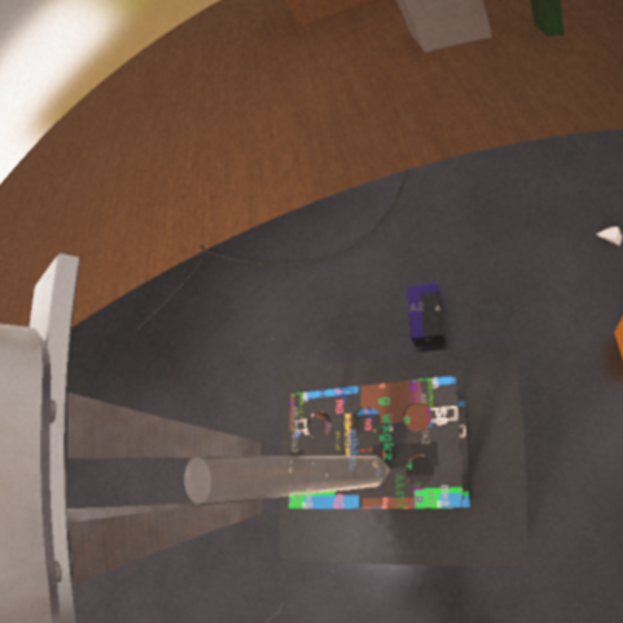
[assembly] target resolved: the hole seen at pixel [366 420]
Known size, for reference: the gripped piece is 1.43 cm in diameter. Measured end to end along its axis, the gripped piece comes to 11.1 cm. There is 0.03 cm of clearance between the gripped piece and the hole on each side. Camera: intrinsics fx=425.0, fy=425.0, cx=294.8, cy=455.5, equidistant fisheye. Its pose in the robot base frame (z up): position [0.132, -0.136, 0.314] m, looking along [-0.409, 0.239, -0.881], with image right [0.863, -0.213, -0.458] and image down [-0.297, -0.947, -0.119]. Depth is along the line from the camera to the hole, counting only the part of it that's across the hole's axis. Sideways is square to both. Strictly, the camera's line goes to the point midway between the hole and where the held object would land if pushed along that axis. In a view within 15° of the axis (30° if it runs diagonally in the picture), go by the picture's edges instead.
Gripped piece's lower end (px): x=386, y=470
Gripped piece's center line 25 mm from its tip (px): x=358, y=471
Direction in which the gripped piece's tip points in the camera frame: [0.68, 0.00, 0.74]
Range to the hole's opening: 22.0 cm
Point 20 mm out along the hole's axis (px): x=353, y=412
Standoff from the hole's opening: 0.7 mm
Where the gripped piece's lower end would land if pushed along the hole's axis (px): x=386, y=470
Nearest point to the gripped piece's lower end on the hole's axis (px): x=366, y=420
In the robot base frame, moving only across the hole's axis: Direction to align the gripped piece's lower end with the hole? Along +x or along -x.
-x
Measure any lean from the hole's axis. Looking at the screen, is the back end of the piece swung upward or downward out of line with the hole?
downward
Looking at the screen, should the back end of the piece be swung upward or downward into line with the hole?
upward
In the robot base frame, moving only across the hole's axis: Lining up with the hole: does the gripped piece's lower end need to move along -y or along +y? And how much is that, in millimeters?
27.8 mm +y
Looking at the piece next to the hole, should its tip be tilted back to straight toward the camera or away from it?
Its tip should be tilted back away from the camera.
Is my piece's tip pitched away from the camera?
No.
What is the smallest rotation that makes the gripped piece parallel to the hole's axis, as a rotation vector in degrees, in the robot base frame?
[-2, 17, 0]
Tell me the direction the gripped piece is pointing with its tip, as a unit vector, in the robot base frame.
[0.28, 0.03, -0.96]
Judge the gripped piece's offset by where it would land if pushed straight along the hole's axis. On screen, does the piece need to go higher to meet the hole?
Yes
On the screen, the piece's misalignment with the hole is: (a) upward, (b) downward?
(b) downward
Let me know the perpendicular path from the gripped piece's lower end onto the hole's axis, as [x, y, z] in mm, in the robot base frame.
[-3.4, 27.8, 0.0]
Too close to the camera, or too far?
Too close.
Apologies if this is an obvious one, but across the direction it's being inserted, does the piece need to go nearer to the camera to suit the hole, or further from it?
further
